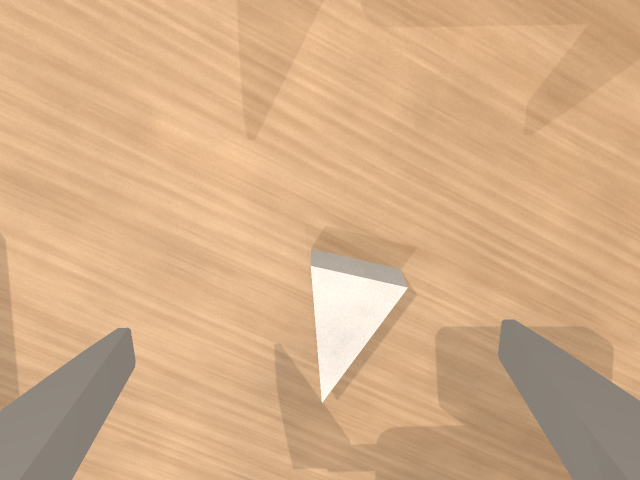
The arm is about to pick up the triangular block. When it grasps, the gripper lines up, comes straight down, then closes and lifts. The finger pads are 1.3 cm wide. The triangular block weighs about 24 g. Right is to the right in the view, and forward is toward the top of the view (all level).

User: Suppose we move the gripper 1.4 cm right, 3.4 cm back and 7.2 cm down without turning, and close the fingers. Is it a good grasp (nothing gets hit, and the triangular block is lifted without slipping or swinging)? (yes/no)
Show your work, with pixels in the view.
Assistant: Open fingertips: (230, 325) and (464, 320)
Their height above the table: 1.6 cm
Way in: clear.
The fingers overlap it by 0.4 cm from their tips.
Width at the pads: 3.0 cm
Once gripped, the pads press on it about 20° from head-on.
Weight: about 24 g
Center of mass: (344, 310), 0.3 cm horizontally from the middle of where it's gripped
The pads can hold that.
Answer: yes

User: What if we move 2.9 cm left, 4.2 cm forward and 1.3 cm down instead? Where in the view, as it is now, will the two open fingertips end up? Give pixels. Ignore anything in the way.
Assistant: (24, 185) and (397, 178)

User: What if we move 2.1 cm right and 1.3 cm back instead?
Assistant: (212, 385) and (566, 377)
